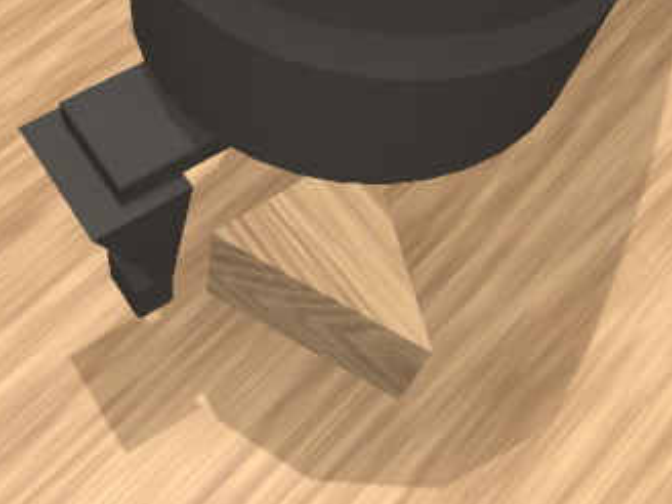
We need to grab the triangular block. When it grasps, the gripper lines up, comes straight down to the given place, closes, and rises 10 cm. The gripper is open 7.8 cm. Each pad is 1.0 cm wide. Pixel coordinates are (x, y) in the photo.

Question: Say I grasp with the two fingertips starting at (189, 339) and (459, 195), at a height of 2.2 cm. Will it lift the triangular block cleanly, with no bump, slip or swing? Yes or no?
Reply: Yes
